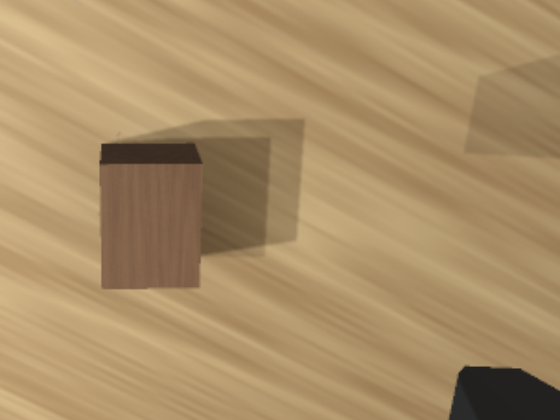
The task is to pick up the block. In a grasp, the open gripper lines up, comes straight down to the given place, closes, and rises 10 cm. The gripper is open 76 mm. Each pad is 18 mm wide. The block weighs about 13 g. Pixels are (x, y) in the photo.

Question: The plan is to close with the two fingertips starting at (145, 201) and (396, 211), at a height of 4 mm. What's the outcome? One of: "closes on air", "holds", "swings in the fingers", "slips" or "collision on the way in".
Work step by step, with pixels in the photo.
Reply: Way in: a finger hits the block at (146, 245).
Answer: collision on the way in
